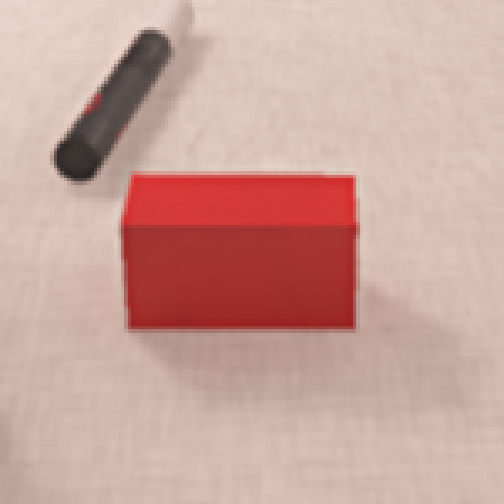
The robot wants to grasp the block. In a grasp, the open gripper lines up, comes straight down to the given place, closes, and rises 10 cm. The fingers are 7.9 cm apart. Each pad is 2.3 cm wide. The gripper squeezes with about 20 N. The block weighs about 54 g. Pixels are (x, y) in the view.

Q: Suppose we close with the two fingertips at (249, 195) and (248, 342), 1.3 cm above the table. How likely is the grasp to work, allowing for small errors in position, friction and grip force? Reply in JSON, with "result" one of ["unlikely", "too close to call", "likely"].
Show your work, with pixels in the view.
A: Way in: clear.
The fingers overlap it by 2.0 cm from their tips.
Width at the pads: 2.9 cm
Once gripped, the pads press on it head-on.
Weight: about 54 g
Center of mass: (242, 251), 0.2 cm horizontally from the middle of where it's gripped
The pads can hold that.
Answer: {"result": "likely"}
